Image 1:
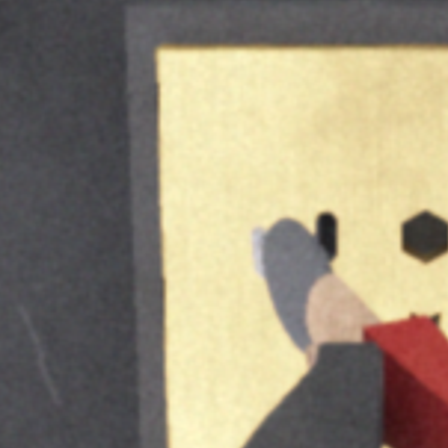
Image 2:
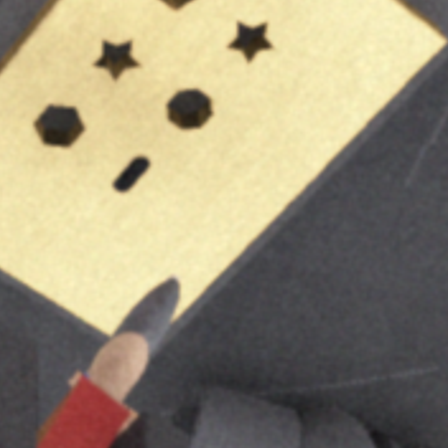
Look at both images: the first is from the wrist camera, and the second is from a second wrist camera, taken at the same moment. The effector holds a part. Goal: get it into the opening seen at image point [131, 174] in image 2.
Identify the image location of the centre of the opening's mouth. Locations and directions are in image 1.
[326, 237]
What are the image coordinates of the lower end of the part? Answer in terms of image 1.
[259, 249]
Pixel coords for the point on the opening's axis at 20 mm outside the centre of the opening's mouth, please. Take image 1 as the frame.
[319, 270]
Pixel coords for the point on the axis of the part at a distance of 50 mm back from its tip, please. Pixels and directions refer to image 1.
[395, 373]
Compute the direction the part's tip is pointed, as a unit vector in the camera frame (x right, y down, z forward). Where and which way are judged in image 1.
[-0.37, -0.21, 0.91]
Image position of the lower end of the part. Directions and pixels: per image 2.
[164, 291]
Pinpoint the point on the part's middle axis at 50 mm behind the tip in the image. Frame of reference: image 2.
[79, 428]
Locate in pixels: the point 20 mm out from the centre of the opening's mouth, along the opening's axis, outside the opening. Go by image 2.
[137, 238]
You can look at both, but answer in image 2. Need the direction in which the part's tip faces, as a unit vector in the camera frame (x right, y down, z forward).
[0.28, -0.24, 0.93]
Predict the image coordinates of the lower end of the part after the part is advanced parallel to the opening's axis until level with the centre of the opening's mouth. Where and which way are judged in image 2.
[155, 214]
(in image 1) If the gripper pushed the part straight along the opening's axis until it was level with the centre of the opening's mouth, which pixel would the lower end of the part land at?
[272, 213]
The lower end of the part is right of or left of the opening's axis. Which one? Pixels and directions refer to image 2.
Right
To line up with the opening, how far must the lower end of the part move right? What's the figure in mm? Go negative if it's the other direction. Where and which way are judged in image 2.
-3.1
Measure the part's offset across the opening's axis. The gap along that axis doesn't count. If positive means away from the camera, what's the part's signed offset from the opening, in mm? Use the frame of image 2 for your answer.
+8.1 mm
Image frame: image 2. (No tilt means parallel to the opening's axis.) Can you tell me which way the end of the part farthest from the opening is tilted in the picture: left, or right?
Left
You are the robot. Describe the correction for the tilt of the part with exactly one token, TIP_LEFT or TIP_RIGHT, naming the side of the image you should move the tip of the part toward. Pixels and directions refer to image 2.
TIP_LEFT
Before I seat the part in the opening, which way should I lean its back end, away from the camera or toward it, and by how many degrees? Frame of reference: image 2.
Away from the camera, by 17 degrees.
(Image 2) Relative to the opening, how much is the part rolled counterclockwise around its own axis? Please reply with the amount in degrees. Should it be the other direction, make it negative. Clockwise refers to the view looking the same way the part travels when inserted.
5
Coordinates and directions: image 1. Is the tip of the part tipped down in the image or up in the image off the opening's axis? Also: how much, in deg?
Up, 2°
